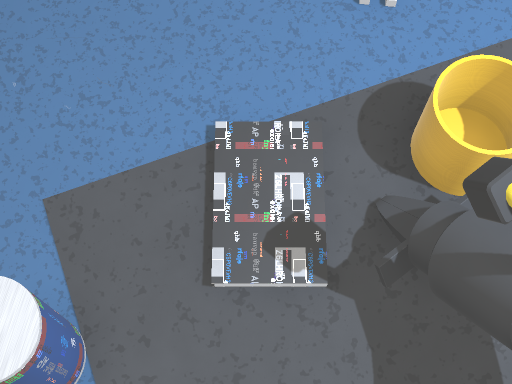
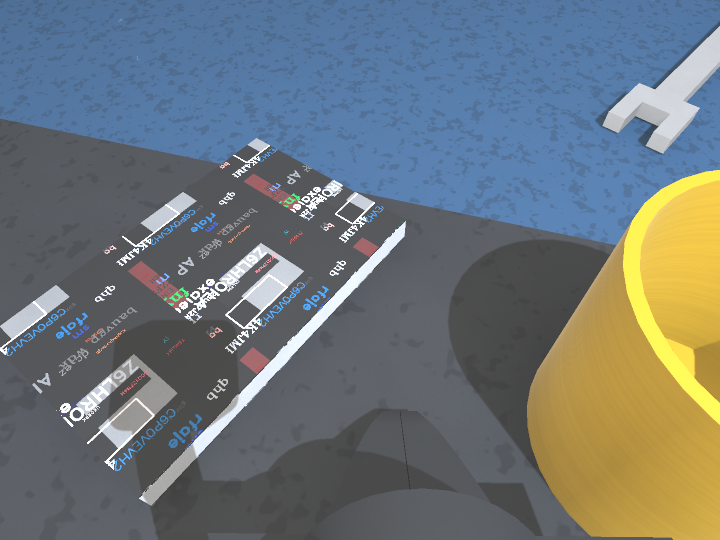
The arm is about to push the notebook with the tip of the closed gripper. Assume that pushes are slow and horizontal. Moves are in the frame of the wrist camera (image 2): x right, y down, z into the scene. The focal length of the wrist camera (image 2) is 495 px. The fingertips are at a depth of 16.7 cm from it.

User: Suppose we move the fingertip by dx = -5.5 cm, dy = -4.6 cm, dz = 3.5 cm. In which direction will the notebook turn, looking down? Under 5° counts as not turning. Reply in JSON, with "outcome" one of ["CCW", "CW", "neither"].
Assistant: {"outcome": "CCW"}

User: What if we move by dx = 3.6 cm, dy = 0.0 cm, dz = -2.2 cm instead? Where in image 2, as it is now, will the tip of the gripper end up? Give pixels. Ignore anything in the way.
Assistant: (529, 438)

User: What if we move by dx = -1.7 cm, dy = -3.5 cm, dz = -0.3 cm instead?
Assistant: (349, 313)

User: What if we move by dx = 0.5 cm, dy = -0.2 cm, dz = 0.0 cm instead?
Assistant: (414, 410)

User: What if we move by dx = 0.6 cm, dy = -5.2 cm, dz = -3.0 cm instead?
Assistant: (430, 262)
